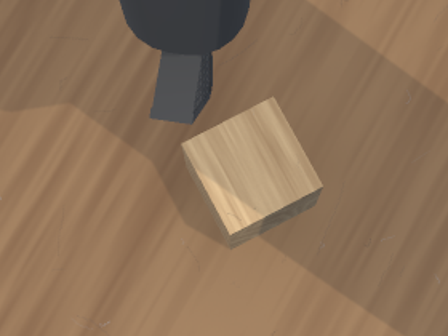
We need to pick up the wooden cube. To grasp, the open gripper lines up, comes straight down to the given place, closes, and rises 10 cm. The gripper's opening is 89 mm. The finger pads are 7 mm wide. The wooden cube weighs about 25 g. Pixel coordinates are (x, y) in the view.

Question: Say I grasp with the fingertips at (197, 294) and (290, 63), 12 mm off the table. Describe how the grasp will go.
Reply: It's held firmly, and lifts cleanly.
